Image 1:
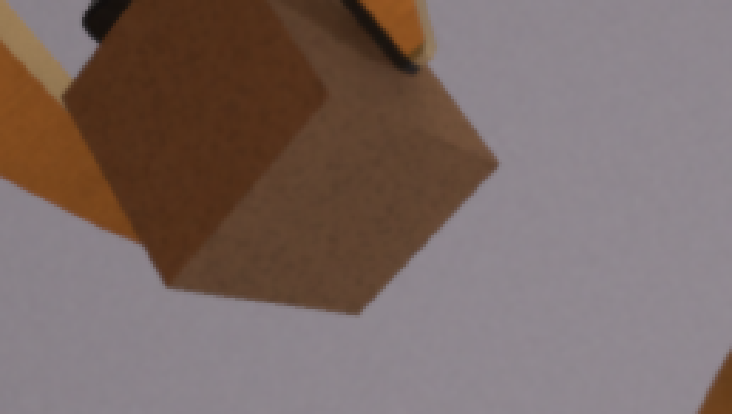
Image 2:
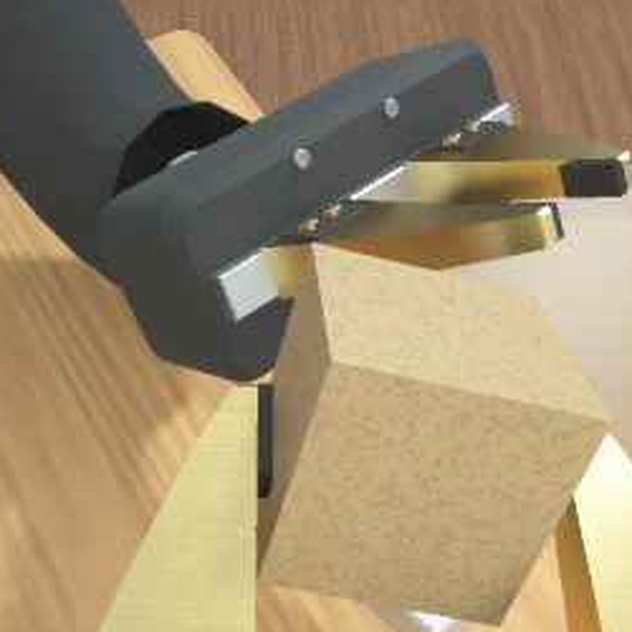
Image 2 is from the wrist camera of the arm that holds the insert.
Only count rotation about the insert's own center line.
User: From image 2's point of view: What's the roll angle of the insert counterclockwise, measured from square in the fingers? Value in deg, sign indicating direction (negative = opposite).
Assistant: -12

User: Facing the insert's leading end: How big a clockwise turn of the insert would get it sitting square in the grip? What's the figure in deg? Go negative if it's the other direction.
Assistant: 12

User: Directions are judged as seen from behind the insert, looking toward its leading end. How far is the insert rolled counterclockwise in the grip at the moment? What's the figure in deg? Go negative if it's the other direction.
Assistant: -12

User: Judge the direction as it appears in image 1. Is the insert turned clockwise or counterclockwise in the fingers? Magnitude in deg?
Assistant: counterclockwise, 12°
